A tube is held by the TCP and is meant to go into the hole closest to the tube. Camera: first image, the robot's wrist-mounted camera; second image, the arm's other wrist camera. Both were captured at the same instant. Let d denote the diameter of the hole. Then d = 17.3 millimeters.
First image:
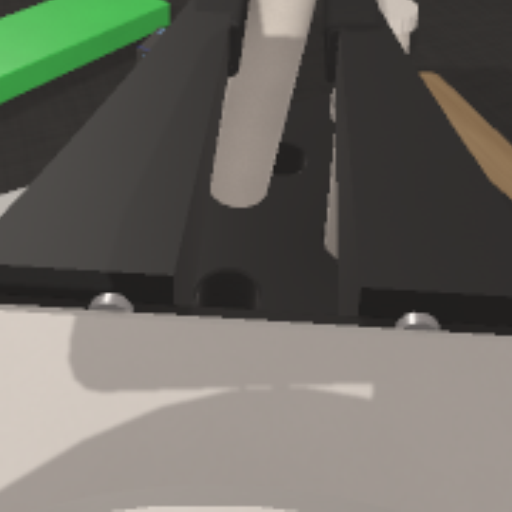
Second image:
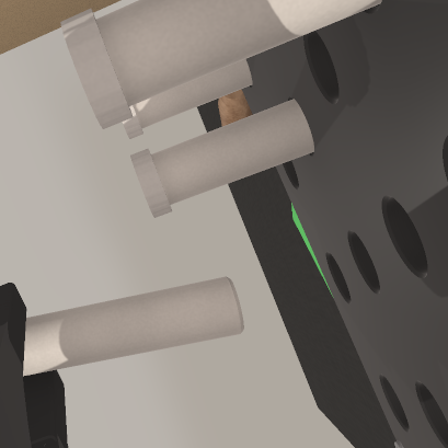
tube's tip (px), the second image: (236, 304)
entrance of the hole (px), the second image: (363, 261)
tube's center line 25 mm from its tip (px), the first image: (255, 105)
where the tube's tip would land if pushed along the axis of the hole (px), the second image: (364, 262)

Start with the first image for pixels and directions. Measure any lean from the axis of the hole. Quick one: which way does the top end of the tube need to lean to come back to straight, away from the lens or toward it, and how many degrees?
Away from the lens, 2°

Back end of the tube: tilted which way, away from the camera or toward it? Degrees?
Toward the camera, 2°

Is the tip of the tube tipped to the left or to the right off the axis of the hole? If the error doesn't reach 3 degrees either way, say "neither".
left

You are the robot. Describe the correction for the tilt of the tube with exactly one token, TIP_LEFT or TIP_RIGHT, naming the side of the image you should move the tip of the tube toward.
TIP_RIGHT
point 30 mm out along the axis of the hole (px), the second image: (255, 297)
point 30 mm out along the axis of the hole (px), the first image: (233, 201)
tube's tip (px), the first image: (235, 186)

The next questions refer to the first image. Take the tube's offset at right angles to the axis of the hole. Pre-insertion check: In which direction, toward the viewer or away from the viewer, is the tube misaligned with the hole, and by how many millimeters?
Toward the viewer, 1.1 mm

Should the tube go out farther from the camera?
Yes
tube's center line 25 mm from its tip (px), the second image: (149, 321)
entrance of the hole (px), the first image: (228, 294)
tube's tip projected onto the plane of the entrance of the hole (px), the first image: (228, 297)

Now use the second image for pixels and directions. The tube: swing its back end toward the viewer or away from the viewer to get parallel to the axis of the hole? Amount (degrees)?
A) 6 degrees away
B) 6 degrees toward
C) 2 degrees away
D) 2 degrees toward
A
